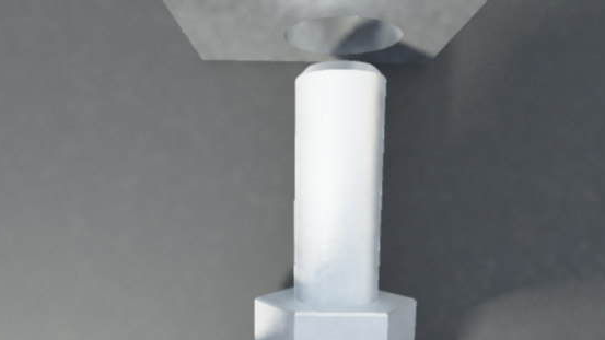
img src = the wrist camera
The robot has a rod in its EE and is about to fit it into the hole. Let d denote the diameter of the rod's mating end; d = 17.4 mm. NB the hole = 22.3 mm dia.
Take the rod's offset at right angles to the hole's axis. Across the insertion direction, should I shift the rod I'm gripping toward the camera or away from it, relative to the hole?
I should shift it toward the camera.
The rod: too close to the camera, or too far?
Too far
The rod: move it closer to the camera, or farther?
Closer
